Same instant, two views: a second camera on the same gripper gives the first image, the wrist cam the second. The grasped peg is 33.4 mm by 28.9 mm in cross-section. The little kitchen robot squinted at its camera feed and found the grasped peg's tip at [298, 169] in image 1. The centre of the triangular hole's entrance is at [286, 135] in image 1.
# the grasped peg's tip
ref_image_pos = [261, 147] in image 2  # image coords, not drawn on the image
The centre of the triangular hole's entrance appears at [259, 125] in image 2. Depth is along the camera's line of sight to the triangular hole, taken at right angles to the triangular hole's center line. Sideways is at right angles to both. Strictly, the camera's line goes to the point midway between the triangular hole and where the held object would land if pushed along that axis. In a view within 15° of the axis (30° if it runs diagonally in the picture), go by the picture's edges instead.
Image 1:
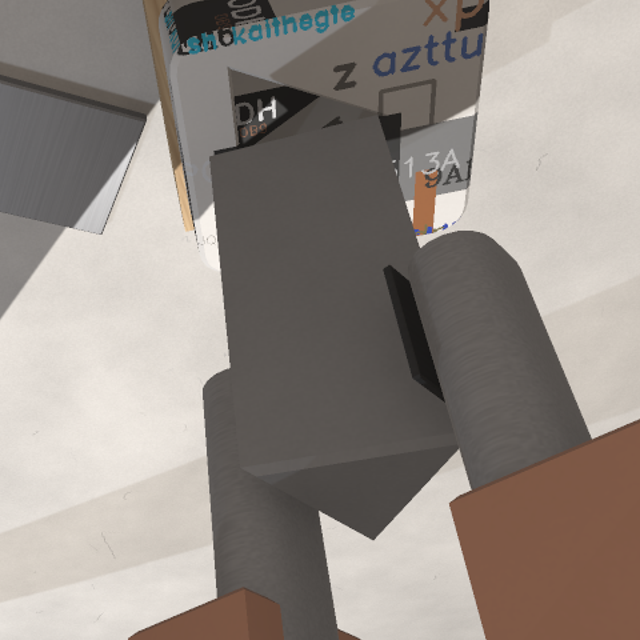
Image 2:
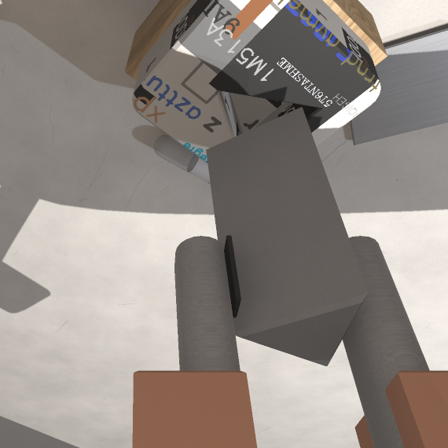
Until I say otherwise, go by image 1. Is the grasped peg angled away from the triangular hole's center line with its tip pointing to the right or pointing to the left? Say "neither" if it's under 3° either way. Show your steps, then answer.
Tip at [298, 169]
50 mm back along its center line: [336, 355]
If it were straight, that would be at [363, 336]
The difference has a component of 32.6 px to the left
At about 6.13 px/mm, that's 32.6 / 6.13 = 5.3 mm
Its tail end leans asin(5.3 / 50) = 6° that way, so its tip points to the right
So: Right
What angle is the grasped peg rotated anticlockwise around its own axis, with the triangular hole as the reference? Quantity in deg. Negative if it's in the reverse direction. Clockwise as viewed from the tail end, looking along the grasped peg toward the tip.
37
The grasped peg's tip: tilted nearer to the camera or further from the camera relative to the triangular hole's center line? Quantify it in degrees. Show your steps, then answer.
If it were straight, the grasped peg would be seen about 36° from end-on
It's seen about 40° from end-on
Its tail end leans 40 - 36 = 4° further from the camera, so its tip points nearer to the camera
So: 4° nearer
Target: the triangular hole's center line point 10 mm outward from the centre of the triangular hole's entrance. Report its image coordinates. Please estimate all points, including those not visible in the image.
[295, 160]
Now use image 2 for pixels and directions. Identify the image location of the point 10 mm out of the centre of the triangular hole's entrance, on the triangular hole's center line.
[260, 142]
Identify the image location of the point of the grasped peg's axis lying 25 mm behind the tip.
[273, 196]
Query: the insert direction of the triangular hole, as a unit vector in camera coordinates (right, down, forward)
[0.12, -0.76, 0.64]
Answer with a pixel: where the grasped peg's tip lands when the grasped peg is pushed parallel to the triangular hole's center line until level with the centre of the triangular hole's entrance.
[260, 125]
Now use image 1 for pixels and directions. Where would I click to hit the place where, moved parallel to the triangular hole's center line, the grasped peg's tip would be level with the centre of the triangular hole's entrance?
[285, 136]
